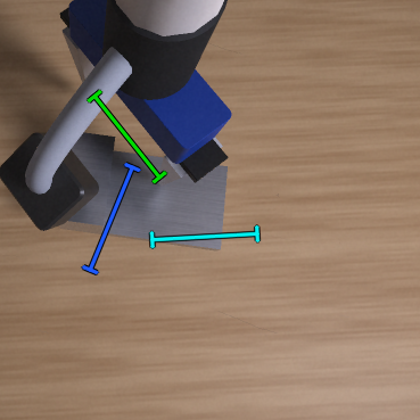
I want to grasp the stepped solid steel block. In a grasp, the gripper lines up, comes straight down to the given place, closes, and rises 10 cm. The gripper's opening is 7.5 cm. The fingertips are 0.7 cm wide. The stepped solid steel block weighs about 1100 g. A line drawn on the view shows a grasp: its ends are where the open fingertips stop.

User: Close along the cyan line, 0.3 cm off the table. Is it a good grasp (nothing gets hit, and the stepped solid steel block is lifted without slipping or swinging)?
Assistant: No
